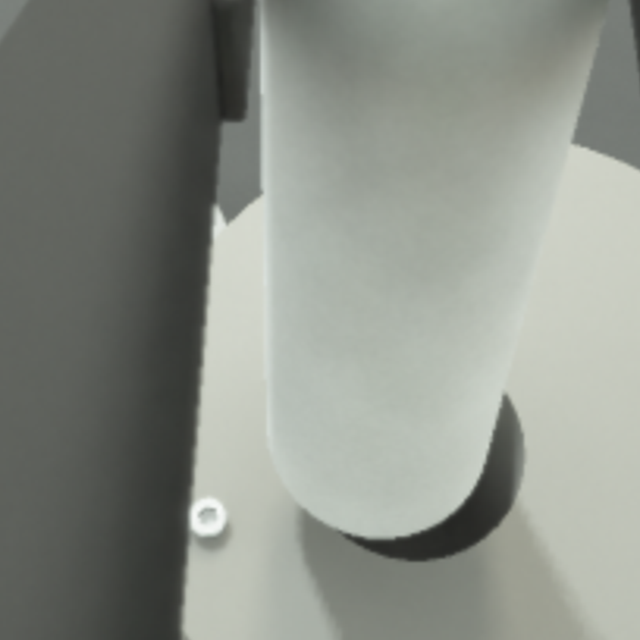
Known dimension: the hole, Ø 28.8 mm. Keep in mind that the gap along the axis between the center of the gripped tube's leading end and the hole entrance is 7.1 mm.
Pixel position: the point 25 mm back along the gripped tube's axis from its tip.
[388, 335]
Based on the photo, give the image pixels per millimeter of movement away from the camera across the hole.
7.7
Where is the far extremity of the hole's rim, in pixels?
[425, 339]
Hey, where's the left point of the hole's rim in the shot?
[298, 423]
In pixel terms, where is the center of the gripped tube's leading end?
[377, 428]
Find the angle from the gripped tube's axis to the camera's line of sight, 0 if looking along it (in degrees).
23
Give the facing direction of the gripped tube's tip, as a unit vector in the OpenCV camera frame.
[-0.01, 0.66, 0.75]
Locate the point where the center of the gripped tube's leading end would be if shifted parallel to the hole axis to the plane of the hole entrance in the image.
[374, 452]
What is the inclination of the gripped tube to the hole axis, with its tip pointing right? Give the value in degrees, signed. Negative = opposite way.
0
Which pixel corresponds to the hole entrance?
[410, 443]
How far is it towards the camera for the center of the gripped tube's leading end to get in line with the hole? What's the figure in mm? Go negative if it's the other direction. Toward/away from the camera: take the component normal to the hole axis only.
-1.9
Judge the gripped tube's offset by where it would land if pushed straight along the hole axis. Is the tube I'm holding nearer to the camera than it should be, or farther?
It's nearer than it should be.
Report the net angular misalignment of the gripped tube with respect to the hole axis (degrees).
0
